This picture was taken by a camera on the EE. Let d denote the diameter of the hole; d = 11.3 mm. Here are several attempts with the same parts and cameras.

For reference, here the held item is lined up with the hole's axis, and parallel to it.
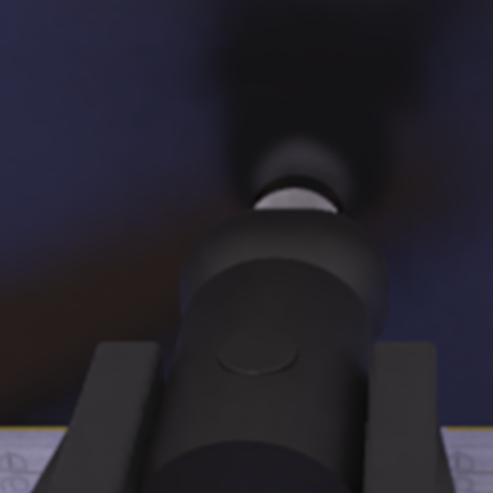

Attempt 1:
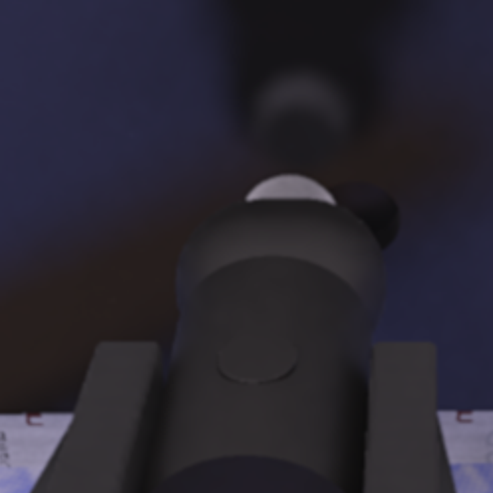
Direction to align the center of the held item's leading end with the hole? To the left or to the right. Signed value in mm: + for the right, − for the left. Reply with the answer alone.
7.8

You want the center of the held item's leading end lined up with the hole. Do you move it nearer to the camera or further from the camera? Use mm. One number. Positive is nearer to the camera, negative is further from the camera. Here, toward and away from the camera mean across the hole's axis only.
-6.1

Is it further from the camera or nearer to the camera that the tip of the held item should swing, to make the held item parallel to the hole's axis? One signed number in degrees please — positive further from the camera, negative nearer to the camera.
0
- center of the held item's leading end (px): (290, 211)
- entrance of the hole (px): (355, 220)
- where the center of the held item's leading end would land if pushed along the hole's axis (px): (295, 173)
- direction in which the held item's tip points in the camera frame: [-0.01, -0.46, 0.89]

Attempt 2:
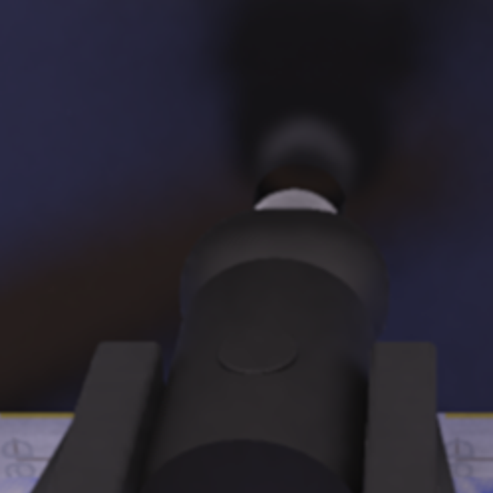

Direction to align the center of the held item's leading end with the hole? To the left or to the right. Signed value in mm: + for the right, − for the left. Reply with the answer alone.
0.0

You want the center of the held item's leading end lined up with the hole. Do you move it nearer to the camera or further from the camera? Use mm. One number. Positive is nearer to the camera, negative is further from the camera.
0.0

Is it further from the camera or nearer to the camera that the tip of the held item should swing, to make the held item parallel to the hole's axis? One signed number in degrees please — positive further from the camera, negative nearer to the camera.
0
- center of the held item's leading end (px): (296, 226)
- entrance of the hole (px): (299, 205)
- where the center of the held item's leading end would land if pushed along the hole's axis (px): (299, 205)
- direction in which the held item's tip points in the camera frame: [0.00, -0.41, 0.91]

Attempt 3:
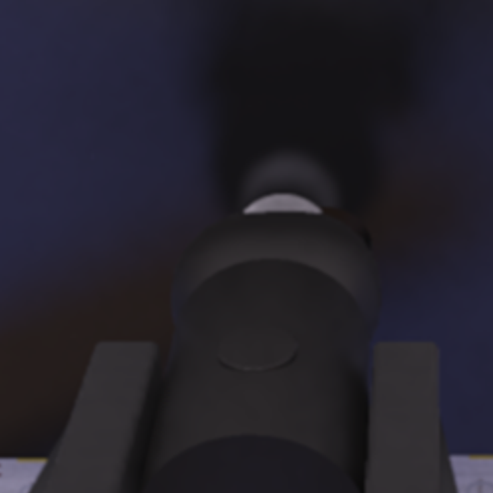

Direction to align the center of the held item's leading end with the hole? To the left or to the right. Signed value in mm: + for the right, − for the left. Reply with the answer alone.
5.1

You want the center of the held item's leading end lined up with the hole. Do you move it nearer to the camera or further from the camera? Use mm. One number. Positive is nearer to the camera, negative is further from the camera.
-2.3

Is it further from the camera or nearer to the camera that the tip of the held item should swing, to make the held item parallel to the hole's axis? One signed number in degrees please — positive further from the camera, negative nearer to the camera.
-1
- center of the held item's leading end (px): (284, 231)
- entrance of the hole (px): (325, 248)
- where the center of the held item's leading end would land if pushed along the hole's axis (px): (284, 226)
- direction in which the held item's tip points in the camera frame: [-0.03, -0.39, 0.92]

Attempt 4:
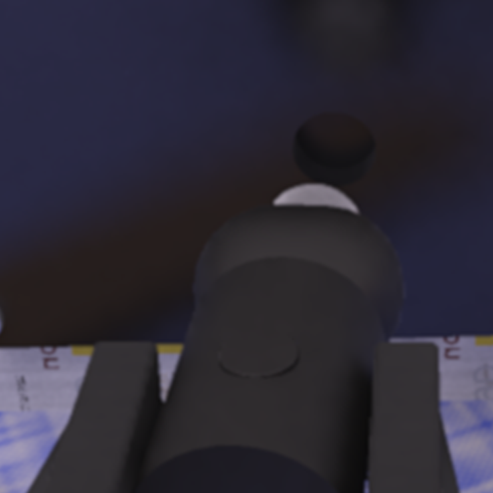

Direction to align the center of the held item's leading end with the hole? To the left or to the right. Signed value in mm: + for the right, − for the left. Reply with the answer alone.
0.9

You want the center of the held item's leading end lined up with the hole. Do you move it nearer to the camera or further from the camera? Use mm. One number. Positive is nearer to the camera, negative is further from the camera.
-4.2

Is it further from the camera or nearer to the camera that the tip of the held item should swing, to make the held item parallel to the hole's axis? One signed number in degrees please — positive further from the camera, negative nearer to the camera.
1
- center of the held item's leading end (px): (316, 221)
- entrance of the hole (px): (334, 149)
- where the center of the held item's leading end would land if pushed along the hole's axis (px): (332, 121)
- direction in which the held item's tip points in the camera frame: [0.06, -0.43, 0.90]

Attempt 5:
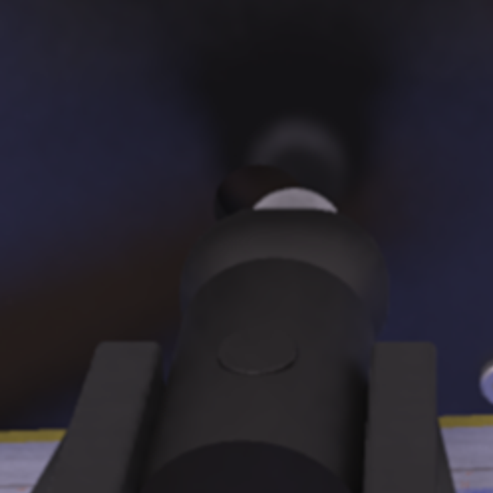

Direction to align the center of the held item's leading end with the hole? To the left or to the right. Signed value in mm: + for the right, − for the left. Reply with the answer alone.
-4.4

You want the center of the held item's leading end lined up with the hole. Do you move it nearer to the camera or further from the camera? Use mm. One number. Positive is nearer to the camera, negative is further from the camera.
-0.8

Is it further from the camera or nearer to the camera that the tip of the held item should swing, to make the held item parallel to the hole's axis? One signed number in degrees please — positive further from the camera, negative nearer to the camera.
4
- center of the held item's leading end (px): (296, 225)
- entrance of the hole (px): (260, 207)
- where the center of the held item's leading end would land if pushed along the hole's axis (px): (297, 203)
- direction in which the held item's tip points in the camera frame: [0.00, -0.41, 0.91]
